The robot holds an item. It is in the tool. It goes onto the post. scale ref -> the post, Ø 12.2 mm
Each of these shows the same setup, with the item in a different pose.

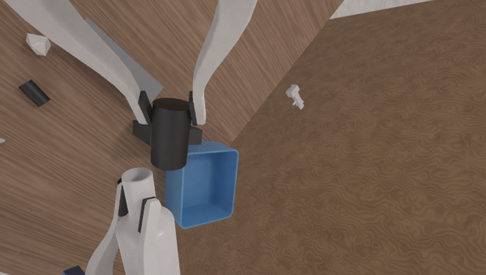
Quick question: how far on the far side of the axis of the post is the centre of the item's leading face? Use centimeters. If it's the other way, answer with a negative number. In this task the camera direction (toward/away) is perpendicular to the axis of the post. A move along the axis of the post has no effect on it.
0.5
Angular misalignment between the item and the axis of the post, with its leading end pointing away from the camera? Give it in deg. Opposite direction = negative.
3
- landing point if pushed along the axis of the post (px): [169, 164]

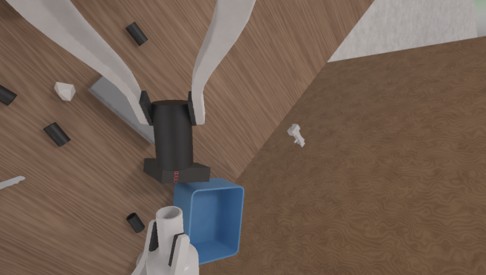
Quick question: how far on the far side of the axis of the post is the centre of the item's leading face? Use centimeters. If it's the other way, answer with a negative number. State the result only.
-0.3
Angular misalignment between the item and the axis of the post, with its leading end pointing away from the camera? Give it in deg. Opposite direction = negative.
0
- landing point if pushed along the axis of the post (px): [178, 215]

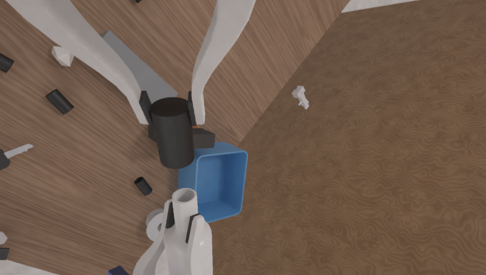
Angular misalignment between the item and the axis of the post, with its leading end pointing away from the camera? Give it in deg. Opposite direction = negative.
10
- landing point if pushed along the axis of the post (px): [181, 195]

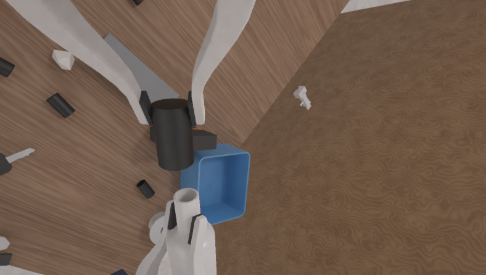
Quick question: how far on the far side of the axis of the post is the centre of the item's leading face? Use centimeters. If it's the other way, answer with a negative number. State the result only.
-0.1
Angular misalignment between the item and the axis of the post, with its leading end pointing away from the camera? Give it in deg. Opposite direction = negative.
-1
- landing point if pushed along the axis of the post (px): [180, 197]
